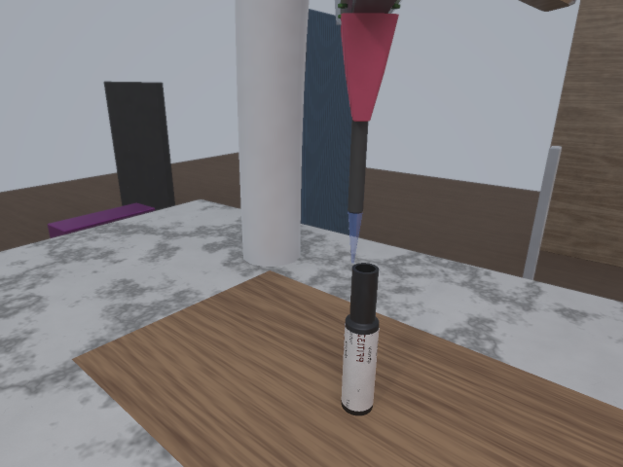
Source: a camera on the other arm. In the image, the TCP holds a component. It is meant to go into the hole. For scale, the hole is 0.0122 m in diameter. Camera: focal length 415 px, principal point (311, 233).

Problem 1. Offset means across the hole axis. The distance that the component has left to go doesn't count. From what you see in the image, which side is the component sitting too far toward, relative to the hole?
The left
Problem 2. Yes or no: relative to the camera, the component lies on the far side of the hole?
Yes
